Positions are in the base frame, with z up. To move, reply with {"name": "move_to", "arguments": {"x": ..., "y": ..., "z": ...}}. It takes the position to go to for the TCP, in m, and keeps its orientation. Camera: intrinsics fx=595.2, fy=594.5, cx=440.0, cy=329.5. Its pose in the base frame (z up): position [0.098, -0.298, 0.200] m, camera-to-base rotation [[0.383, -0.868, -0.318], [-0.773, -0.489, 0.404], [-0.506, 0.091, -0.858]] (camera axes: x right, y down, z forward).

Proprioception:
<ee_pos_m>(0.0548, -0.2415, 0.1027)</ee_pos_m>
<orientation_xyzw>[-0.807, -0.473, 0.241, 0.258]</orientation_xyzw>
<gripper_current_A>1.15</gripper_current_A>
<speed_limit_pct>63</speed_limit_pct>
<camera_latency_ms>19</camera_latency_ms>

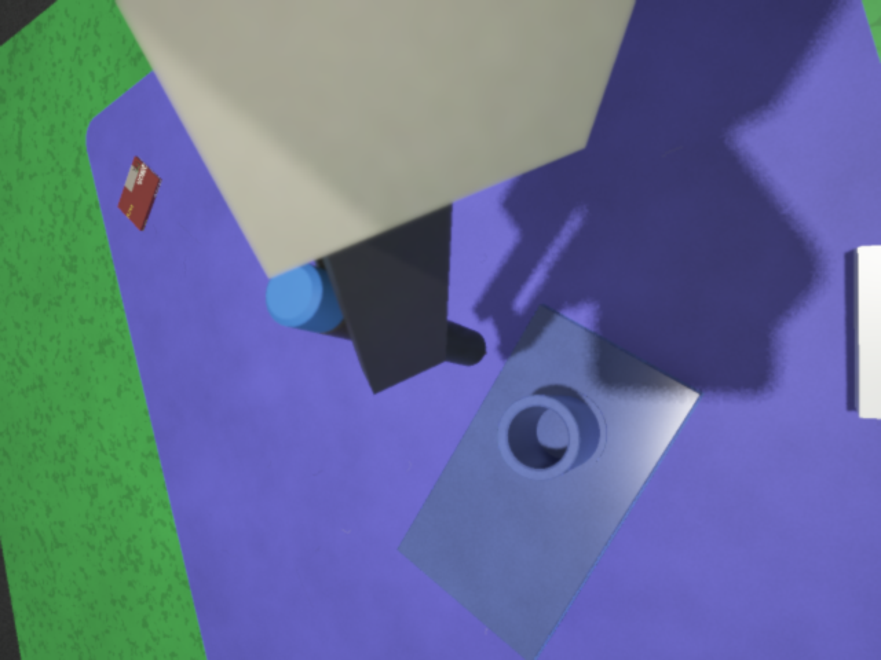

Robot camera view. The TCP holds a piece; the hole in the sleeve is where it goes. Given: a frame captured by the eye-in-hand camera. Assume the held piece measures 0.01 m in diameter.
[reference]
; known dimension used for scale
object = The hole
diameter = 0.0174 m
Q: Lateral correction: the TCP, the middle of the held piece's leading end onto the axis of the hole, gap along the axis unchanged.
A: {"name": "move_to", "arguments": {"x": 0.0426, "y": -0.2670, "z": 0.1055}}
